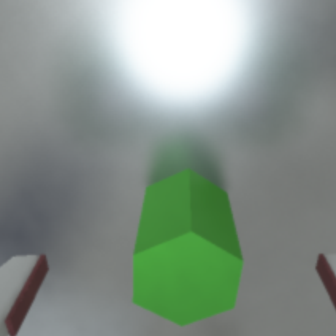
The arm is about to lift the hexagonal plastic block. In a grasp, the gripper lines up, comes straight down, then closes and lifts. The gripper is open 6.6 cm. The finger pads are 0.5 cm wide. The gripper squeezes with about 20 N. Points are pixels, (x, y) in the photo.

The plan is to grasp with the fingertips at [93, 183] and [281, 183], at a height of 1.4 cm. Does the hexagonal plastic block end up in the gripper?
No.
